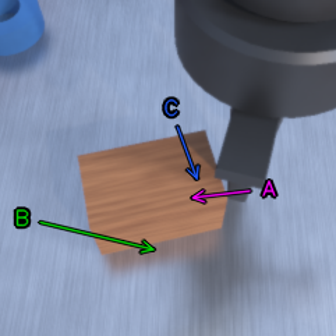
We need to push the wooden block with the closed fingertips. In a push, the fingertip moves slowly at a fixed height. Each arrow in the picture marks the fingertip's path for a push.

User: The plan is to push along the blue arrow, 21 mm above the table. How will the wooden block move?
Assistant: It slides, and turns clockwise by about 35° (seen from above).
